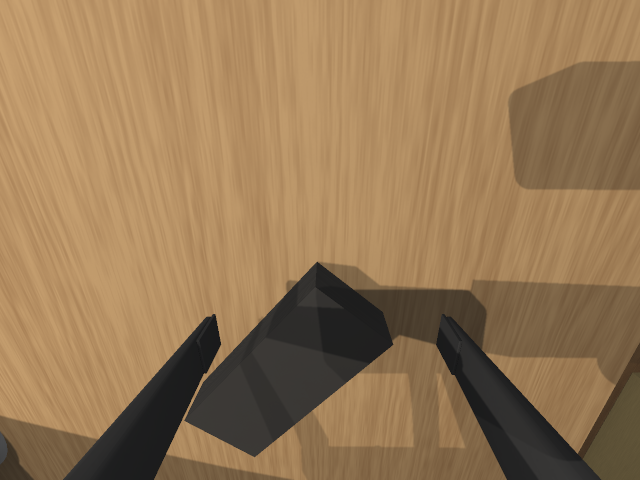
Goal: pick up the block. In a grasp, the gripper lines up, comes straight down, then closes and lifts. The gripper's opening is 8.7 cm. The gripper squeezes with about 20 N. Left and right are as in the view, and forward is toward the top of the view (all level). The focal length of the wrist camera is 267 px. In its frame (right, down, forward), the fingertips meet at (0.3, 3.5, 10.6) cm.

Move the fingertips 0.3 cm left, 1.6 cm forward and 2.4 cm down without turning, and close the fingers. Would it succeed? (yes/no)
no

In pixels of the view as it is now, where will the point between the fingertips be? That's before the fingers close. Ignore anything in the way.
(321, 264)

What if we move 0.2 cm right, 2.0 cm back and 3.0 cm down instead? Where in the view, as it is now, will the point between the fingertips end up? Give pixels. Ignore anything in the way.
(329, 321)

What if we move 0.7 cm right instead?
(346, 329)
